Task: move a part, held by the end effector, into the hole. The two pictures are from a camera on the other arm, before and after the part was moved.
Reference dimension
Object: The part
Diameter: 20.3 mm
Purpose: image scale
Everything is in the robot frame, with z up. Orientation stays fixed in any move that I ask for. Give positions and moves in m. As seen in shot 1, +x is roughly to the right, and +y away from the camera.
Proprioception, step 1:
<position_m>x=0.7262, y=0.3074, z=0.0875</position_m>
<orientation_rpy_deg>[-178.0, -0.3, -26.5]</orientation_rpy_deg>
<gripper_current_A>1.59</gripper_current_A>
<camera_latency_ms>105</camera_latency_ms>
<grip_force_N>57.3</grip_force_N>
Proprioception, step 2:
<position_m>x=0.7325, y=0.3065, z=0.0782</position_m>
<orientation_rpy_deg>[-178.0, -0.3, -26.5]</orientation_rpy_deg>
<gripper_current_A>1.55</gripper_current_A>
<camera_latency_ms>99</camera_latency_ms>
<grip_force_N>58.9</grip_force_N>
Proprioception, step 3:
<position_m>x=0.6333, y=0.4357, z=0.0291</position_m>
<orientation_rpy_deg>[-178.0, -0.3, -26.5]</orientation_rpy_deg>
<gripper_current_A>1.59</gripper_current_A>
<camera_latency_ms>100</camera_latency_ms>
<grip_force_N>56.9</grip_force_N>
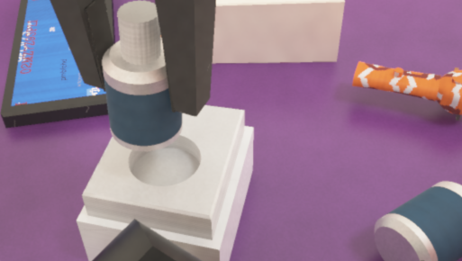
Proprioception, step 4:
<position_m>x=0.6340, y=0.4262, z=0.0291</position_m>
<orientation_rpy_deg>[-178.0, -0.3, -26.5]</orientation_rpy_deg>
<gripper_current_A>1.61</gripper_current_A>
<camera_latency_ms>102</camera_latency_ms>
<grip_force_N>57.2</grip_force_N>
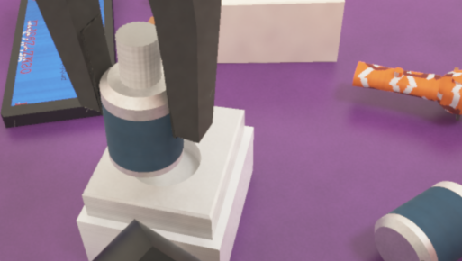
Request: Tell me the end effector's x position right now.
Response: 0.6340

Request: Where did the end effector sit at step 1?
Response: x=0.7262, y=0.3074, z=0.0875
